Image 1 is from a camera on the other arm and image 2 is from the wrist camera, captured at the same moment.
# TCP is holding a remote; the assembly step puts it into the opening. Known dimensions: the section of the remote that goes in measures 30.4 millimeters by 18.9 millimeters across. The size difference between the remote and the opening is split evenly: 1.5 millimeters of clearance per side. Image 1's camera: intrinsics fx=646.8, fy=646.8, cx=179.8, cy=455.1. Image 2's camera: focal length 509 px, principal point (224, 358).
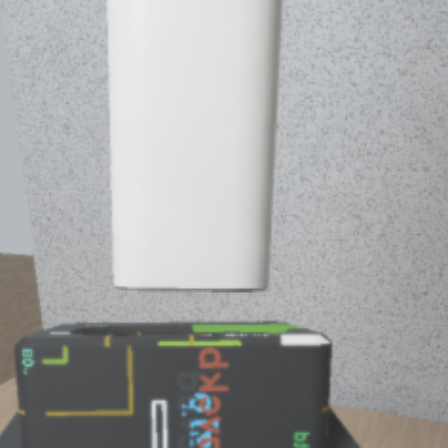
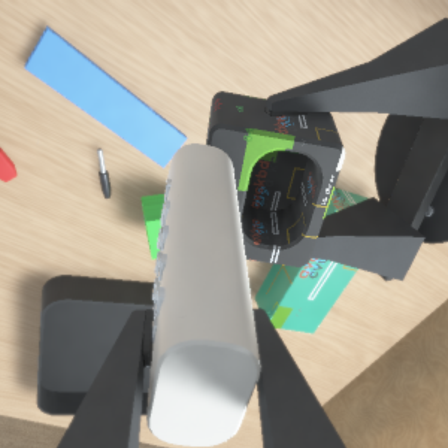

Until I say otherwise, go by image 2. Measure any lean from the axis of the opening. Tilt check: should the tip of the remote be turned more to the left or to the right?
right

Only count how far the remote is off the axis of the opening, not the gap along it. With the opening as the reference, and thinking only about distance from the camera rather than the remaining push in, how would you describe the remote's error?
Closer to the camera than the target

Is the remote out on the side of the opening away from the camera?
No

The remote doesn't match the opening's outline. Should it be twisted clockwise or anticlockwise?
anticlockwise

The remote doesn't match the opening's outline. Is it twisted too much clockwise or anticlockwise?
clockwise

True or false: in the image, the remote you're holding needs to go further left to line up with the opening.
False

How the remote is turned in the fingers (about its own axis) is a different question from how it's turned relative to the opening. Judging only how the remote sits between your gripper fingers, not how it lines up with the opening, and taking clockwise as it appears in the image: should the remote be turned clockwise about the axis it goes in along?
No

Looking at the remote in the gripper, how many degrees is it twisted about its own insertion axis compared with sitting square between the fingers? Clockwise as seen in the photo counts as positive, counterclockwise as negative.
12°

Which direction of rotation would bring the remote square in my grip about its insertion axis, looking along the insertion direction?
Counterclockwise
